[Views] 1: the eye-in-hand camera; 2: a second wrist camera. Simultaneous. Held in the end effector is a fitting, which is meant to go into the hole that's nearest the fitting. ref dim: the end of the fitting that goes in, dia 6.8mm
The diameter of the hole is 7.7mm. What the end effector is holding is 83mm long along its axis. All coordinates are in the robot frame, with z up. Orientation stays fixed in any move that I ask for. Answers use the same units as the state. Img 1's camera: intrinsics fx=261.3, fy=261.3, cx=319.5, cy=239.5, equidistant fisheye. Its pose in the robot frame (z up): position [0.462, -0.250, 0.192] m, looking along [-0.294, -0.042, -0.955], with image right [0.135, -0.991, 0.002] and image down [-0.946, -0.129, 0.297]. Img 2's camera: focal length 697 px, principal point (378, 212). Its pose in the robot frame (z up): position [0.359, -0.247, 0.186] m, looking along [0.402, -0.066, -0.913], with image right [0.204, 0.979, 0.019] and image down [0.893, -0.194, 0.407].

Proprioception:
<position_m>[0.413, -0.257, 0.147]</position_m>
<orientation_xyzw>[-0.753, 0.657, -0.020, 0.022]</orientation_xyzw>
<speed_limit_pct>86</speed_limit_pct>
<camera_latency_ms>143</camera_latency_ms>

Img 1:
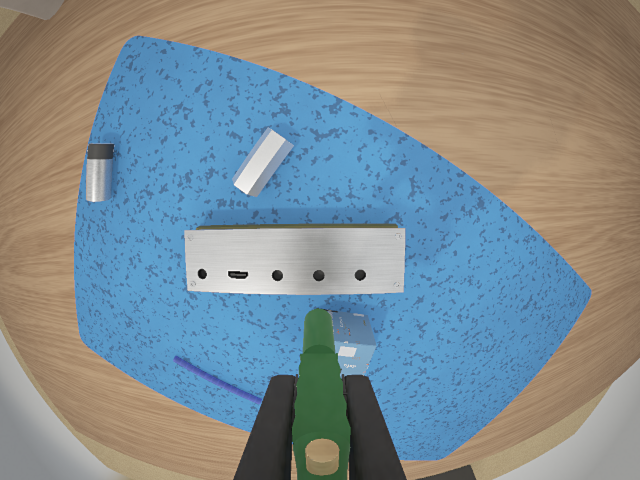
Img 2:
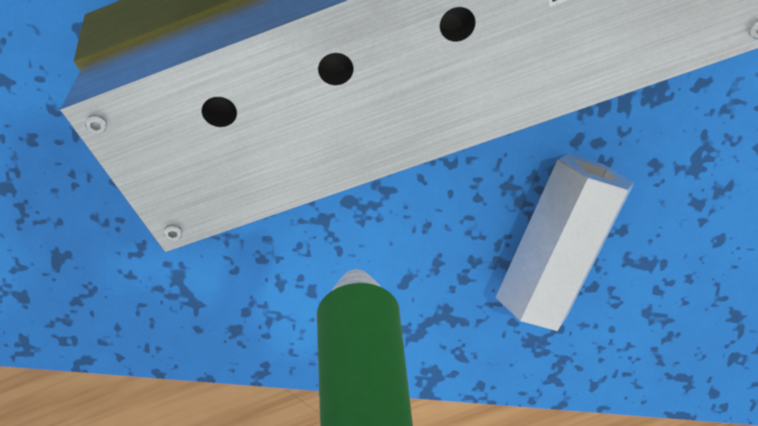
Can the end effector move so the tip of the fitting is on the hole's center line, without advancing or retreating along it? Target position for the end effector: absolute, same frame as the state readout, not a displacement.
[0.416, -0.257, 0.146]

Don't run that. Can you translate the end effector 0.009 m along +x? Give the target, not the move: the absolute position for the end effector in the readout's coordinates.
[0.422, -0.257, 0.147]
